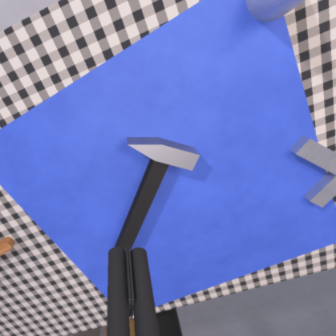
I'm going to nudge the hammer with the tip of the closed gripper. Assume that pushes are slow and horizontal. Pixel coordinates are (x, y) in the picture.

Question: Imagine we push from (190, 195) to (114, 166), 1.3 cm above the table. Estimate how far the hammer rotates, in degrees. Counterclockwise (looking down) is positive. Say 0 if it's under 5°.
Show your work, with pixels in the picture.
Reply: In the picture, it goes mostly left.
The center of mass is at (163, 160).
The push's line passes below the center of mass.
Pushing left, below the center of mass, turns it clockwise.
Answer: -65
